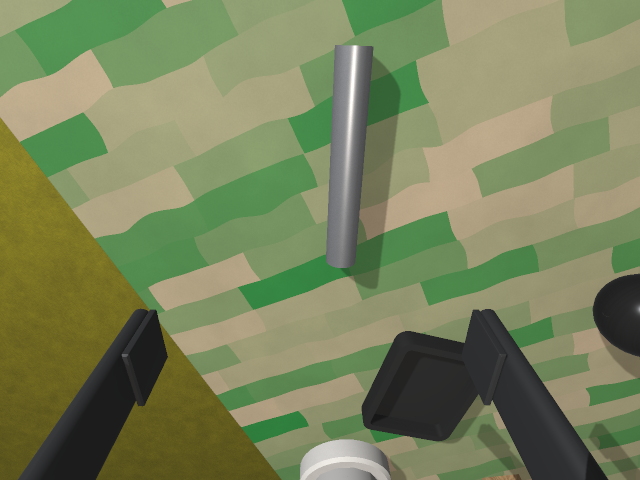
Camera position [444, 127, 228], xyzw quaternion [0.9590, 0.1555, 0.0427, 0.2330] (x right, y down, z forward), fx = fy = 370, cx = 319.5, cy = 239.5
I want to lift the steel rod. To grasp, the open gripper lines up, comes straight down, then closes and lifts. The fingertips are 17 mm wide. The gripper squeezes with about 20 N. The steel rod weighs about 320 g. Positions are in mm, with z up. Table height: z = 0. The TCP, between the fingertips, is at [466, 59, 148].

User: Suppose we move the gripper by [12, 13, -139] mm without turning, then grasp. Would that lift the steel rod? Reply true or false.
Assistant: true

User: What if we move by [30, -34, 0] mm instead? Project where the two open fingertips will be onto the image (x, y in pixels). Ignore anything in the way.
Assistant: [241, 430] and [495, 429]

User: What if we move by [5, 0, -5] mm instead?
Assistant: [185, 326] and [475, 326]

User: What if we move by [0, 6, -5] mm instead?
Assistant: [171, 307] and [469, 307]

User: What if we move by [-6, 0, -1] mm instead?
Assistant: [144, 325] and [447, 325]

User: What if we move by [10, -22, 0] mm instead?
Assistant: [185, 392] and [460, 392]

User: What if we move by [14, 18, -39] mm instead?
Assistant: [250, 230] and [486, 230]

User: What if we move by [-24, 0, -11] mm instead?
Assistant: [92, 288] and [380, 288]

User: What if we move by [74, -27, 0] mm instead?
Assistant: [370, 443] and [617, 442]
